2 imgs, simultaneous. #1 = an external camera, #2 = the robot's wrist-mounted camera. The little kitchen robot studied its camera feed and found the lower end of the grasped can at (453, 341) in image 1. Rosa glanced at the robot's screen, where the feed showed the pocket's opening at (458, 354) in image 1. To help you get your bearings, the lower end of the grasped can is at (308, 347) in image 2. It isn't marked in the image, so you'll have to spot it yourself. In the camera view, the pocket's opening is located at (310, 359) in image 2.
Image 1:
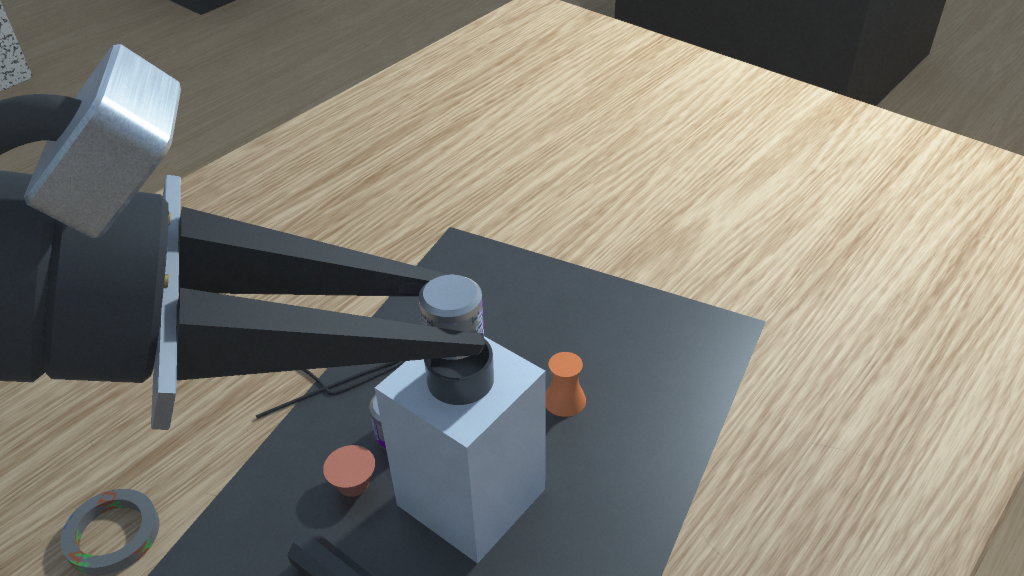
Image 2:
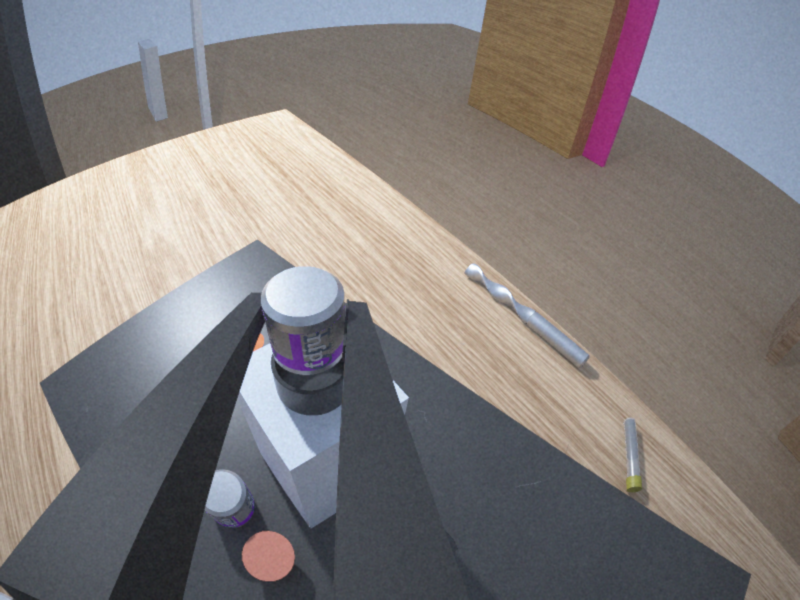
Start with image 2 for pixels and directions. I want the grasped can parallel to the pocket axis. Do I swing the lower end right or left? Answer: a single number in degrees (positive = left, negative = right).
1
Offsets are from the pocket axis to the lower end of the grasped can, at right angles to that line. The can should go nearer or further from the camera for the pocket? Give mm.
Further, 1.4 mm.
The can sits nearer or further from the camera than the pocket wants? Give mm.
Nearer, 1.4 mm.
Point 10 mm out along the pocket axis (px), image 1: (456, 339)
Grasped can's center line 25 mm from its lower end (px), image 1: (450, 298)
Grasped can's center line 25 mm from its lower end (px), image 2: (302, 298)
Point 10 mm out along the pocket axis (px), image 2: (309, 342)
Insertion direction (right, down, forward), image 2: [-0.09, 0.69, 0.72]
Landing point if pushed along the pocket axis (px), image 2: (310, 362)
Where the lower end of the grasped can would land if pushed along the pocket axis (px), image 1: (455, 355)
